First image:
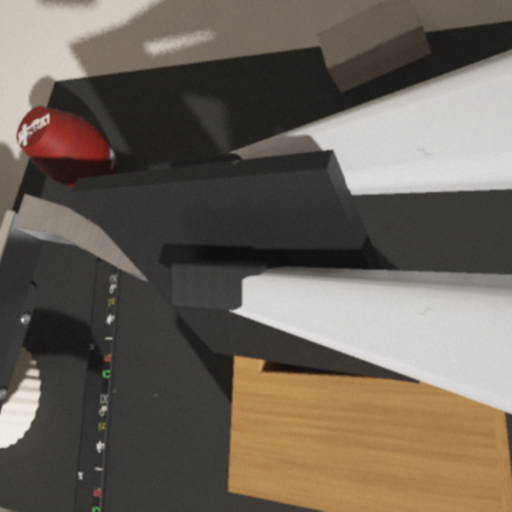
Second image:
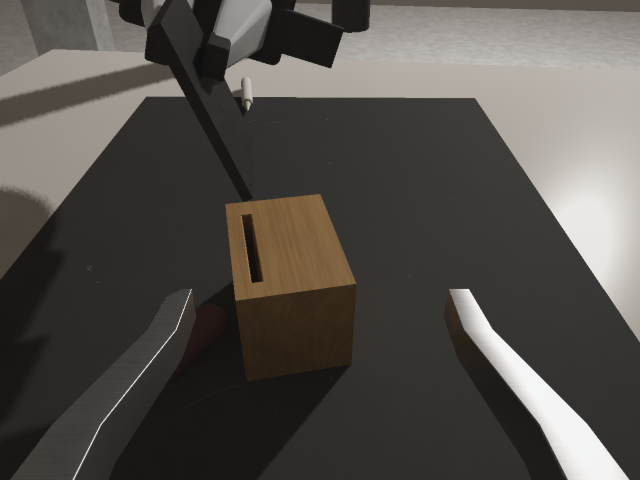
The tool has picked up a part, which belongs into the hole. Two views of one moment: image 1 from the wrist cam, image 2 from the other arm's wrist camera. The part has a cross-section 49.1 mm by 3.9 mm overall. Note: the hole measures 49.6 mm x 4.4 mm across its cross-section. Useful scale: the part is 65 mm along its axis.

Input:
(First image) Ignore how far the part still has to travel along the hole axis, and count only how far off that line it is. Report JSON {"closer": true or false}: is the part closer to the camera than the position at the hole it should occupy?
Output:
{"closer": true}
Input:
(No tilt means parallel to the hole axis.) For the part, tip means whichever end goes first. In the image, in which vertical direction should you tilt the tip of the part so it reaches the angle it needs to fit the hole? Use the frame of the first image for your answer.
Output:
Up
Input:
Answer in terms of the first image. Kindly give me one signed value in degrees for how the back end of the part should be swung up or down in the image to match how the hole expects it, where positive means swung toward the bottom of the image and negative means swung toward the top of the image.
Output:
+19°
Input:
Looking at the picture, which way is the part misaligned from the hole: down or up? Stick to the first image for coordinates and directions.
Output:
Down
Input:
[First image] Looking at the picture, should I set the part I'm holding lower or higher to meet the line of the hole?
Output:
higher
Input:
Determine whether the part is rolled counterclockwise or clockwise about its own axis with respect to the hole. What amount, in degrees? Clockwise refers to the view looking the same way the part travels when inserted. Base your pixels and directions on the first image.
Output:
Clockwise, 6°
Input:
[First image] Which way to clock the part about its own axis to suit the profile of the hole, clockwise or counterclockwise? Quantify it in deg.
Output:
Counterclockwise, 6°
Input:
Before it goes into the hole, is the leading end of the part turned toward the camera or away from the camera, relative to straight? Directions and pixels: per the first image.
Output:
toward
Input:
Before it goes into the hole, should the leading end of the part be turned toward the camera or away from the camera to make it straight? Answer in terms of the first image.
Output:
away
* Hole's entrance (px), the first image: (339, 367)
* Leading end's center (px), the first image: (305, 359)
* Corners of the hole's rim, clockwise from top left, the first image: (261, 356), (434, 363), (436, 380), (260, 370)
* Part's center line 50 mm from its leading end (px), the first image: (217, 230)
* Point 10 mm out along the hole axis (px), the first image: (329, 362)
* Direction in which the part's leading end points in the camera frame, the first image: [0.51, 0.61, 0.61]
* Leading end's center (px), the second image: (248, 167)
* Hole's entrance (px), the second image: (251, 245)
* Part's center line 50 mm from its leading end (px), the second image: (188, 49)
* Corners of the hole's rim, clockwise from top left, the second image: (241, 215), (250, 214), (262, 280), (251, 282)
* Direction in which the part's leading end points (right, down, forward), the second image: [0.32, 0.72, 0.61]
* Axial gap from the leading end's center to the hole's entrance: 0.0371 m
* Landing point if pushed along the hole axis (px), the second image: (255, 240)
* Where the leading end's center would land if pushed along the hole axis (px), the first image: (350, 375)
